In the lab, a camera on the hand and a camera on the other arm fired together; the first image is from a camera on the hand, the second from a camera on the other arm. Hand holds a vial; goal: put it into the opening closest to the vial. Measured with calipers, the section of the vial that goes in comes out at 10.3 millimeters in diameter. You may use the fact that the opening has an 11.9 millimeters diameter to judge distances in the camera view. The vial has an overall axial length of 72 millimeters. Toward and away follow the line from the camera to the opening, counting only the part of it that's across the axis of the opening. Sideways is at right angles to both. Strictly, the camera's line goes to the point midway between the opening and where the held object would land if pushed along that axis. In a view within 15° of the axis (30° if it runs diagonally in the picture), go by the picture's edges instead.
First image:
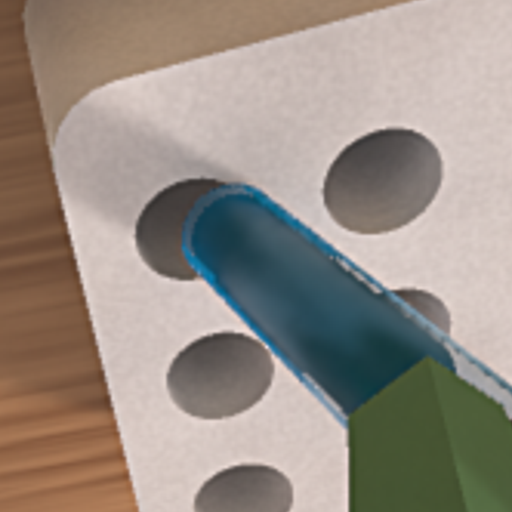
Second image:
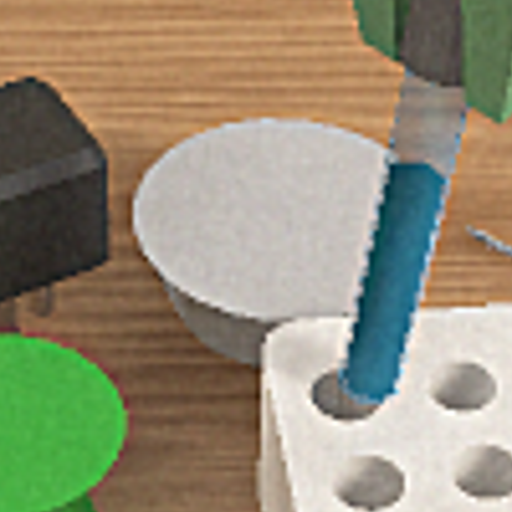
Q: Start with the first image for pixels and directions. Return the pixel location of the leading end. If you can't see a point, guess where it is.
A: (227, 230)

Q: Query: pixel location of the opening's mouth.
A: (193, 230)

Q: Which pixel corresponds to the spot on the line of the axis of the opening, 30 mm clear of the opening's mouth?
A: (256, 408)

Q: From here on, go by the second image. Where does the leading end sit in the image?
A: (367, 389)

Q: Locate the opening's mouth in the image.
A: (346, 395)

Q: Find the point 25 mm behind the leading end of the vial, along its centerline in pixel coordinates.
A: (397, 257)

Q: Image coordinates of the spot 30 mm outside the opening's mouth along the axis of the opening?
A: (357, 257)

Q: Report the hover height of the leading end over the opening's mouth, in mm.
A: 1.3

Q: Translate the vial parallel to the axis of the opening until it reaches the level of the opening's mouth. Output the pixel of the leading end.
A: (366, 394)

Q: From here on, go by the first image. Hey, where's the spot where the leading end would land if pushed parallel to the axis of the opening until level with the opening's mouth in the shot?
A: (225, 224)

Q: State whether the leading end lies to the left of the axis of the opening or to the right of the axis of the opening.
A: Right

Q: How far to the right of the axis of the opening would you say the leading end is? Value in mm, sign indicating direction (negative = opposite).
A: 3.2

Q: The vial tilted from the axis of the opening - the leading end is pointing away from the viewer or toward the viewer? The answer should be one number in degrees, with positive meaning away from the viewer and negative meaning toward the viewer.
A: 9

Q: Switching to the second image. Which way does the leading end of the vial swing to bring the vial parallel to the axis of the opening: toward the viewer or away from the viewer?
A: Away

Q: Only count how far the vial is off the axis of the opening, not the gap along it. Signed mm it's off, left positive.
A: -3.2 mm

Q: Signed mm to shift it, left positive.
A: 3.2 mm
